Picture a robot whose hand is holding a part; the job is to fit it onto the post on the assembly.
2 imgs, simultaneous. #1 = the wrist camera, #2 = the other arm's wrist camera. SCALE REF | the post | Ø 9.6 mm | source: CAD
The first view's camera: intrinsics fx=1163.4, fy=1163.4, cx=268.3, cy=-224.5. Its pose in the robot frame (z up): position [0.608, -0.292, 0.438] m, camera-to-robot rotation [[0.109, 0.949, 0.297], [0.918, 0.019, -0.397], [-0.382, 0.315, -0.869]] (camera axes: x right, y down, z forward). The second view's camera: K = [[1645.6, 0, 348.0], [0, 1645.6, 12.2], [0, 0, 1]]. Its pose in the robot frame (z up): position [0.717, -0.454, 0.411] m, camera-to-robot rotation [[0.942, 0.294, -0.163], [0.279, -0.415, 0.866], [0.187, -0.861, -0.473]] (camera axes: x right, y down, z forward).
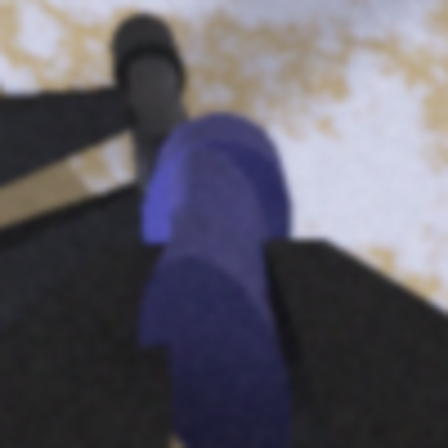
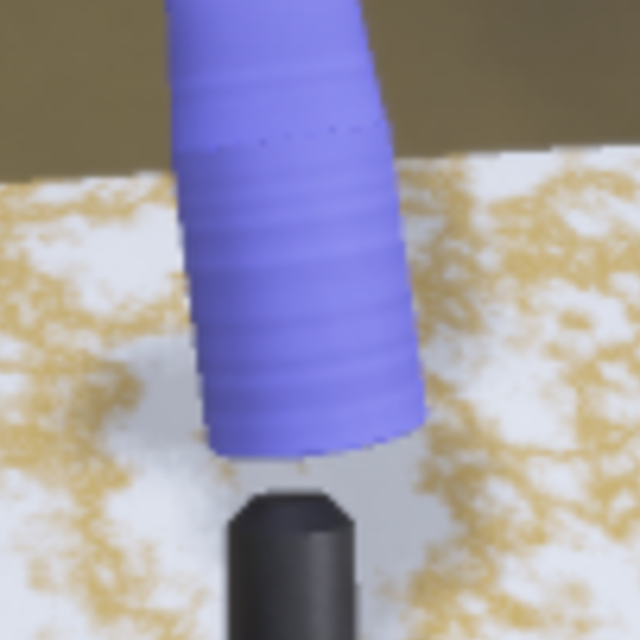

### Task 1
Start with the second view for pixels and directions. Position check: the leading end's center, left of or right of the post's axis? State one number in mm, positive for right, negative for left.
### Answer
2.2
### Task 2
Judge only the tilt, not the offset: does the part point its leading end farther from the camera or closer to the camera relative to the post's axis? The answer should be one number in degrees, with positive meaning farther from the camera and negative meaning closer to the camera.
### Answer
4
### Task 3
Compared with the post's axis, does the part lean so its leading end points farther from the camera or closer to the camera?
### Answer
Farther
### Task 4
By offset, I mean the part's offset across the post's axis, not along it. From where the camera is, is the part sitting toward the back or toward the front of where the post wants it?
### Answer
back
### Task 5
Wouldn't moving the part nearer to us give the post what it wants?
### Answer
Yes
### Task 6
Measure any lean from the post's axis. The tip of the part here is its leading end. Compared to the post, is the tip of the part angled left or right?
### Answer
Right.
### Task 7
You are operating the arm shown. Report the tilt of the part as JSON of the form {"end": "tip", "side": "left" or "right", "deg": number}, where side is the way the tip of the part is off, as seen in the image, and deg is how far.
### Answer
{"end": "tip", "side": "right", "deg": 6}
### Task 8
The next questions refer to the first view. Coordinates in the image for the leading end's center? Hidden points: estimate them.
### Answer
[220, 177]
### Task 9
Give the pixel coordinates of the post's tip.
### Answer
[169, 170]
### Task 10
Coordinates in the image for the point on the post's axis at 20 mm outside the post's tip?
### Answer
[179, 217]
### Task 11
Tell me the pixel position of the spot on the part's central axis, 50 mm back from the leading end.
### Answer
[217, 287]
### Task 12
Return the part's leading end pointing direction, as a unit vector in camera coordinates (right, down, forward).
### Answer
[-0.04, 0.14, 0.99]
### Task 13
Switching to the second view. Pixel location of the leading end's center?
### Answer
[318, 433]
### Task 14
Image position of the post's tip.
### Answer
[289, 496]
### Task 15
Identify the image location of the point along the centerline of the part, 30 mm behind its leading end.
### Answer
[267, 49]
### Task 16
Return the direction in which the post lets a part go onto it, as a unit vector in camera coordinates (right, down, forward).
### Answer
[0.02, 0.99, -0.13]
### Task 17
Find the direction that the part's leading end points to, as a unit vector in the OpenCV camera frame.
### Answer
[0.13, 0.99, -0.06]
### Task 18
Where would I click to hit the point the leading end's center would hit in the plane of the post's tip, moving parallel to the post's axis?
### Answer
[319, 483]
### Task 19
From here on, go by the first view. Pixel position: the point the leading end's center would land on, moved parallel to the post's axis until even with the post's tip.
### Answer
[217, 169]
